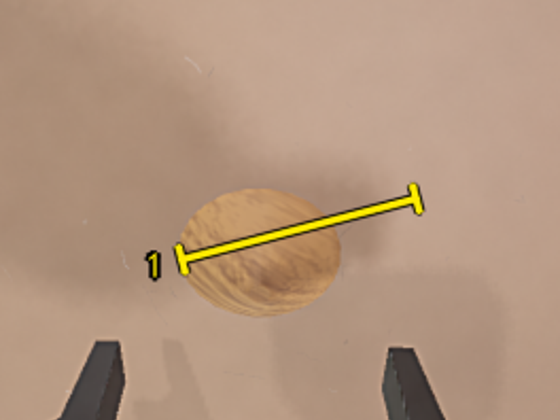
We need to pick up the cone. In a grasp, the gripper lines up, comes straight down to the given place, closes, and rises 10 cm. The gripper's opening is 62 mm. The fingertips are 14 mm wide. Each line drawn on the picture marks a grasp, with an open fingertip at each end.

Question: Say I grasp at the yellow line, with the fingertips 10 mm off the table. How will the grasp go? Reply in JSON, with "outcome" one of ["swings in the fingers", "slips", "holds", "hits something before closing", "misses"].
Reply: {"outcome": "slips"}
